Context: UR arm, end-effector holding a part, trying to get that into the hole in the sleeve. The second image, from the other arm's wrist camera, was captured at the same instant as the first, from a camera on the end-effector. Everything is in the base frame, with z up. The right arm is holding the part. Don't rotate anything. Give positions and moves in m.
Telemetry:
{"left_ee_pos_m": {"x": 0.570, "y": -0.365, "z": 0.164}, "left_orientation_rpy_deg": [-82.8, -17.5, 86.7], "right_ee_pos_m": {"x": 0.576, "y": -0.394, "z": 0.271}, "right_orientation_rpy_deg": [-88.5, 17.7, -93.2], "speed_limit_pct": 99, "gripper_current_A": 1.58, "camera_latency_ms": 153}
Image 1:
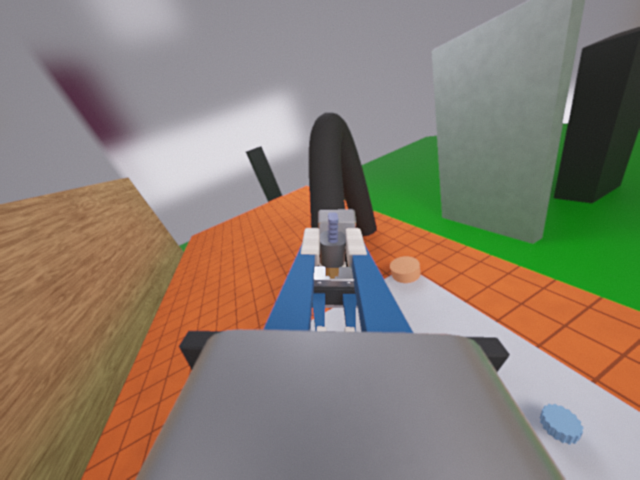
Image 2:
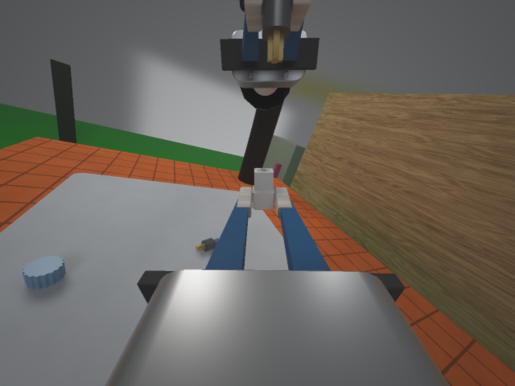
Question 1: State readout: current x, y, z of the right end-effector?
{"x": 0.576, "y": -0.394, "z": 0.271}
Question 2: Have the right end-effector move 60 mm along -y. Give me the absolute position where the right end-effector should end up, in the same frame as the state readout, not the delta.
{"x": 0.576, "y": -0.454, "z": 0.271}
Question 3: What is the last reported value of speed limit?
99%
